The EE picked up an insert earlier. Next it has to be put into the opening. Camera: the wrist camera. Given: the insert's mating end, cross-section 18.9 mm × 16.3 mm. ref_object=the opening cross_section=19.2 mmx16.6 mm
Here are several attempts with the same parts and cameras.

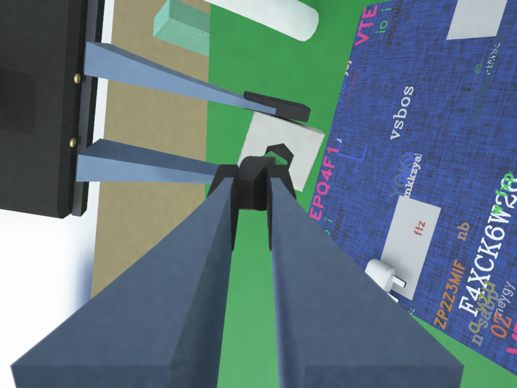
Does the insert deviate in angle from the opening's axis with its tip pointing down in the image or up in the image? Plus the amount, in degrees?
Down, 4°

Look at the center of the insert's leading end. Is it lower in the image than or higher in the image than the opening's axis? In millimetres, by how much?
Higher, 1.7 mm

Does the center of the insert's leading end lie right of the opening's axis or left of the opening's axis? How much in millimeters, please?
Left, 4.8 mm

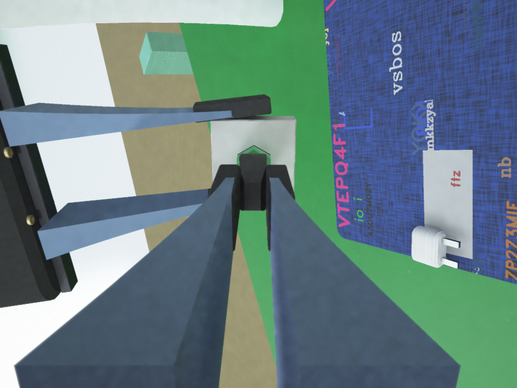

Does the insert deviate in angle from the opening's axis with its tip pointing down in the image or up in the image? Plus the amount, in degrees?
0°

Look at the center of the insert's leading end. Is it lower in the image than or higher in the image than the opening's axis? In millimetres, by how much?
0.0 mm

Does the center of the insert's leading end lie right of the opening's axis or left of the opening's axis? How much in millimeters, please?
0.0 mm

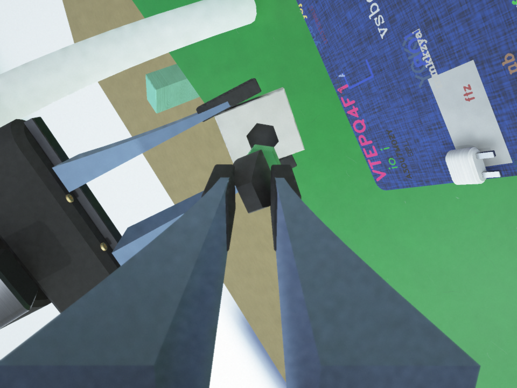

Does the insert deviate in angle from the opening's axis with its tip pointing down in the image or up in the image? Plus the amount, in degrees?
Up, 2°

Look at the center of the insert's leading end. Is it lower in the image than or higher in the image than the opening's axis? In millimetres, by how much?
Lower, 5.7 mm

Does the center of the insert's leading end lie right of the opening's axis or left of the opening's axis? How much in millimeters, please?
Left, 0.3 mm

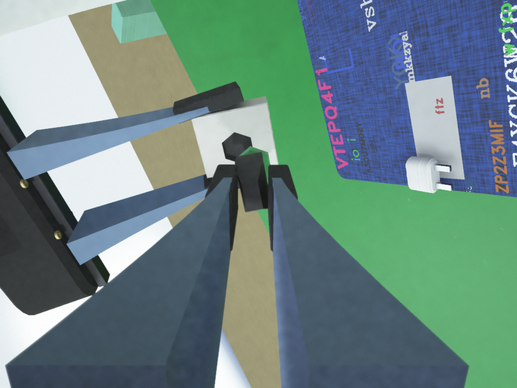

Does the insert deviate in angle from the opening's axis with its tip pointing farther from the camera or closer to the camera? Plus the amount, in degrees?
Farther, 8°

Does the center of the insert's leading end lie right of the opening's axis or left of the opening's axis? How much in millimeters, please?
Right, 7.9 mm

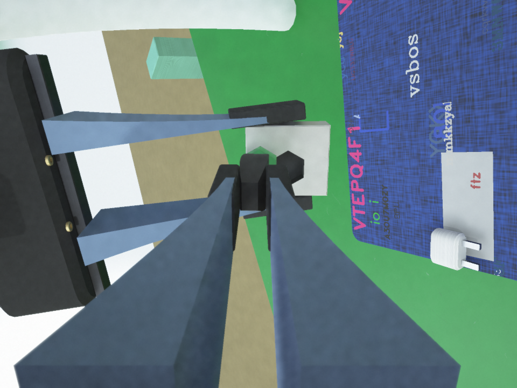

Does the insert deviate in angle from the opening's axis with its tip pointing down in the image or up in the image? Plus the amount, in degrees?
0°

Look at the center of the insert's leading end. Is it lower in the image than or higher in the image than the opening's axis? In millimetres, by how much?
Higher, 2.8 mm

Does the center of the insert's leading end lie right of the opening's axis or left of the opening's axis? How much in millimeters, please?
Left, 14.1 mm

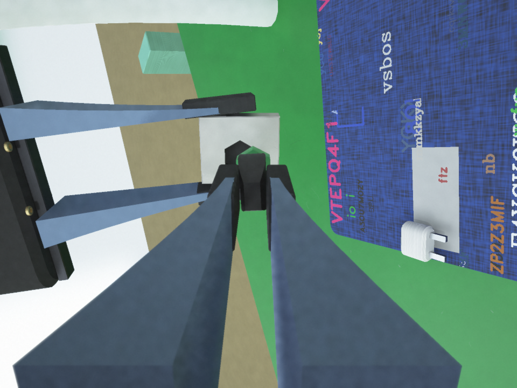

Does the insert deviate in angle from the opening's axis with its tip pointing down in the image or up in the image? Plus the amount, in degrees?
0°

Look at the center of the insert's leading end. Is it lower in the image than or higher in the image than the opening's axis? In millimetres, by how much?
Lower, 0.2 mm

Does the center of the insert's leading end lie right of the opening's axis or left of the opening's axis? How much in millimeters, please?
Right, 7.5 mm

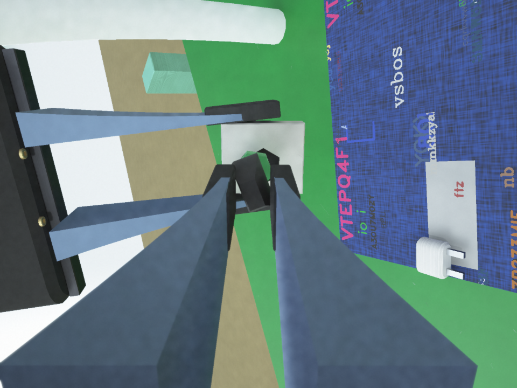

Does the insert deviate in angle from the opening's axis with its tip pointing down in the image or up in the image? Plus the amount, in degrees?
0°

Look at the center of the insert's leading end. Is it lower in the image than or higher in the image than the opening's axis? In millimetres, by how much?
0.0 mm

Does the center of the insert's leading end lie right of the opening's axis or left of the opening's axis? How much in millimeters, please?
Left, 4.8 mm
